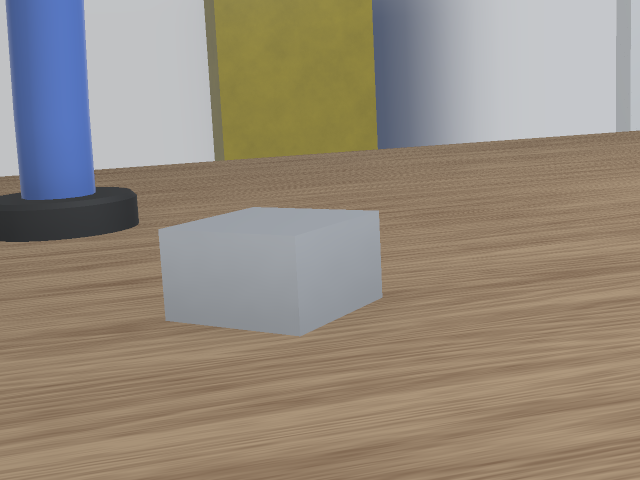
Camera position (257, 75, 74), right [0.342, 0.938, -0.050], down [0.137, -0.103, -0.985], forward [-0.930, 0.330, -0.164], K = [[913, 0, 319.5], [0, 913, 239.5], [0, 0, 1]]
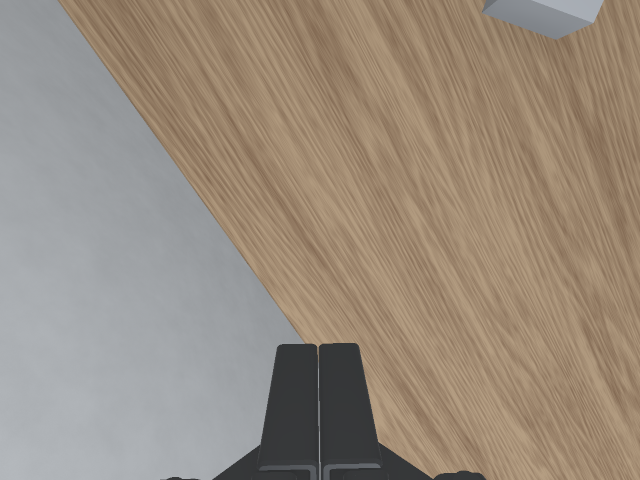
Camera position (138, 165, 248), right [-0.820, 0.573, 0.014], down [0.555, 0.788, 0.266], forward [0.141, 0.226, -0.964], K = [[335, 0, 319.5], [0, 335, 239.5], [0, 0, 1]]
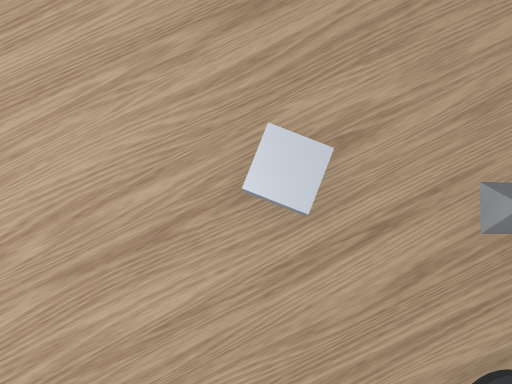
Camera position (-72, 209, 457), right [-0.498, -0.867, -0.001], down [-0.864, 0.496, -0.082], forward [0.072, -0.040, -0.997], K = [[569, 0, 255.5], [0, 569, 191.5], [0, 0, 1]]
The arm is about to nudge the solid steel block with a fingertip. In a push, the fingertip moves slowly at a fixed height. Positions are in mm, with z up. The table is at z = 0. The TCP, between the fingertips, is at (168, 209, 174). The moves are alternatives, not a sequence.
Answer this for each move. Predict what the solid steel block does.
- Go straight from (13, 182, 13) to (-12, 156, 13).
It slides, and turns clockwise by about 20° (seen from above).
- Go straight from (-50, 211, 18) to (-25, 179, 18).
It slides, and turns clockwise by about 35° (seen from above).
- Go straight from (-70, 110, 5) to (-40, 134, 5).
It slides, and turns counterclockwise by about 20° (seen from above).
